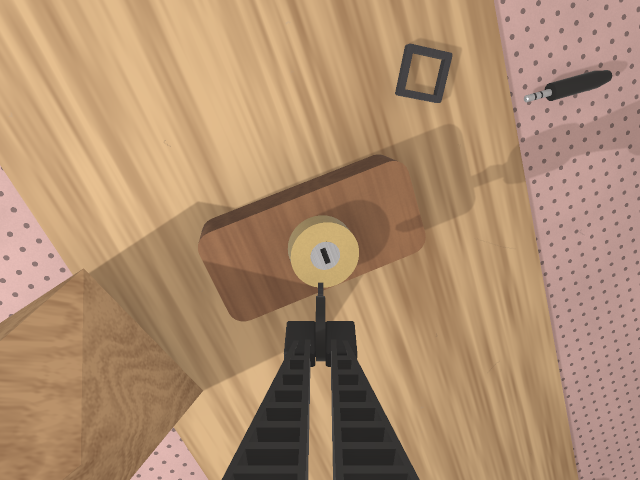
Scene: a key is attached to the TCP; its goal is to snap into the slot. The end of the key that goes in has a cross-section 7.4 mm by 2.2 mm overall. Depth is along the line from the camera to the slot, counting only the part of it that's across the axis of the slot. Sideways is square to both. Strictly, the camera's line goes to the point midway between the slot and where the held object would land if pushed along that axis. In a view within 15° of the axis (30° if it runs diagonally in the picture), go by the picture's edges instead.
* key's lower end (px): (320, 285)
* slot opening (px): (325, 255)
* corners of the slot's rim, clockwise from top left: (319, 249), (325, 247), (330, 262), (325, 264)
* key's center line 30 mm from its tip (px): (320, 328)
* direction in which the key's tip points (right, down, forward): [0.00, -0.41, 0.91]
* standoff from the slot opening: 15.4 mm
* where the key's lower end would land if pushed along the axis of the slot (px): (314, 270)
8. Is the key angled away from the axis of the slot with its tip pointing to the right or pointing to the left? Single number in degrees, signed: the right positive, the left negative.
12
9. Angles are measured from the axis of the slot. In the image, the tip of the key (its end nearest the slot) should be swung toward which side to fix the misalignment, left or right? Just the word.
left
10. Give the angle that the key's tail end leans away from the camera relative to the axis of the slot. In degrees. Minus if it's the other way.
1
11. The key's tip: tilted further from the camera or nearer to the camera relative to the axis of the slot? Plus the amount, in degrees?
nearer, 1°
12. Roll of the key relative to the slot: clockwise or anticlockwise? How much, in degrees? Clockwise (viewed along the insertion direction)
clockwise, 19°
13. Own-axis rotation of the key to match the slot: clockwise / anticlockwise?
anticlockwise
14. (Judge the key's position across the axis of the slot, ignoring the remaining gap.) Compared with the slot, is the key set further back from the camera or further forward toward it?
Further back
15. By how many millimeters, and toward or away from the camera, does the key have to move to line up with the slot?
4.1 mm toward the camera.
